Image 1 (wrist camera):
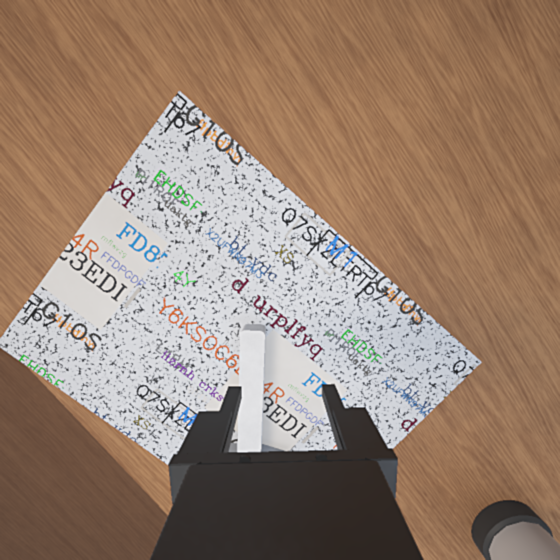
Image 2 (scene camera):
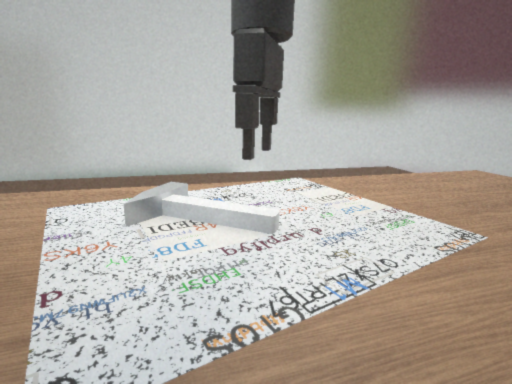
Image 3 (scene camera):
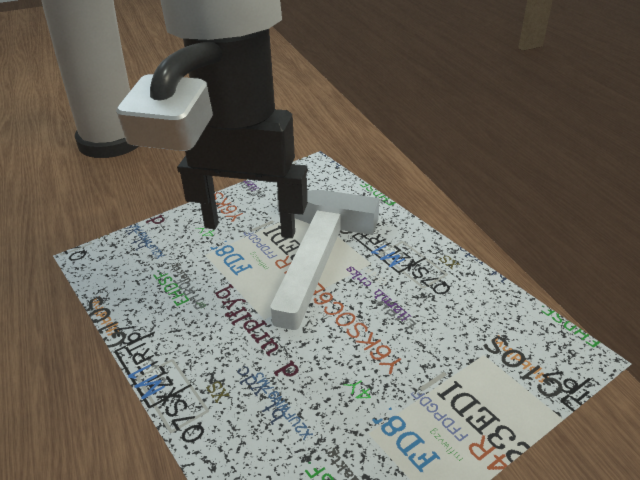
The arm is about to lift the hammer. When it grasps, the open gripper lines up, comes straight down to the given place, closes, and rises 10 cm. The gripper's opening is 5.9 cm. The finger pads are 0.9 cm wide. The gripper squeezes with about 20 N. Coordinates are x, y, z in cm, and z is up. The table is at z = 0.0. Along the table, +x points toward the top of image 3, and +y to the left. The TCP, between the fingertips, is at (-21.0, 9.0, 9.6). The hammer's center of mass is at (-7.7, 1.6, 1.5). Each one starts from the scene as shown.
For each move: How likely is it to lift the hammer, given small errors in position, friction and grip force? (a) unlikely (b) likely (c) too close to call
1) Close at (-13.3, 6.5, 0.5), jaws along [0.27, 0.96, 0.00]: a
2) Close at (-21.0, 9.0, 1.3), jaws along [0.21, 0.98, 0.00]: a
